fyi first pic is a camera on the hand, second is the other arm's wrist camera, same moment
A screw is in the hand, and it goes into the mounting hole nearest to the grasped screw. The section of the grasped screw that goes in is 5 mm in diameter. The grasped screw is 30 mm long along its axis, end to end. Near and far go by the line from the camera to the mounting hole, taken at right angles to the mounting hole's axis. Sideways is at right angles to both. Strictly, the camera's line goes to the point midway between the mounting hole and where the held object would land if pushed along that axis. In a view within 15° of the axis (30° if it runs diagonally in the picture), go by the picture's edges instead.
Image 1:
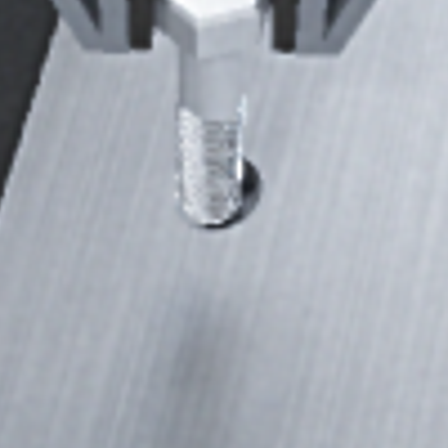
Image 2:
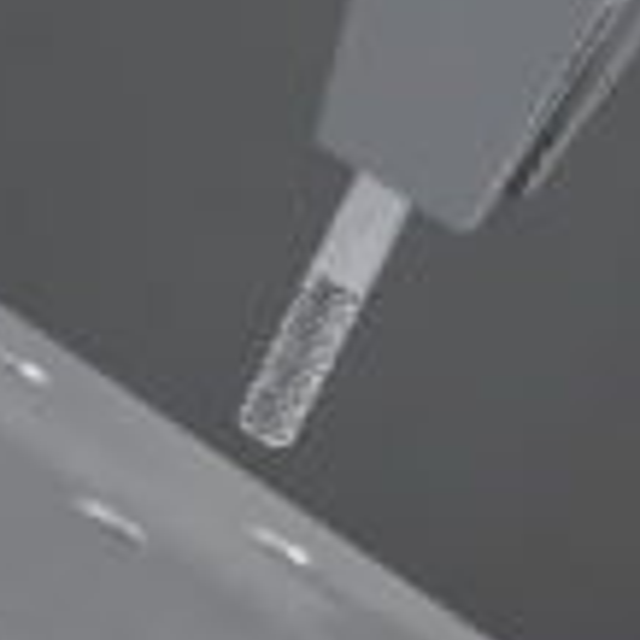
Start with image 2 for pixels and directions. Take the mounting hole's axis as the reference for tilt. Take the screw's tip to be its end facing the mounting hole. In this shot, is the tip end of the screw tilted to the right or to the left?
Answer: It's tilted to the right.

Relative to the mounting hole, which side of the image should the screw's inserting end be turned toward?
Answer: Left

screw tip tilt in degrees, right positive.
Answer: 2

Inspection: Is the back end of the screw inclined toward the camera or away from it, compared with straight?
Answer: The back end is inclined 16° toward the camera.

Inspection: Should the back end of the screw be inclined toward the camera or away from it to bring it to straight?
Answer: The back end should be inclined 16° away from the camera.

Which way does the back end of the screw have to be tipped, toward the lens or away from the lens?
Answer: Away from the lens

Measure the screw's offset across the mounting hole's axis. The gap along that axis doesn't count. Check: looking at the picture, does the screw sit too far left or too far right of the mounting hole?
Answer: Too far left

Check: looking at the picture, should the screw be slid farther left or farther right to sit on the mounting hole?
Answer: Farther right

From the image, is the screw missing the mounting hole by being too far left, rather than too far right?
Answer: Yes
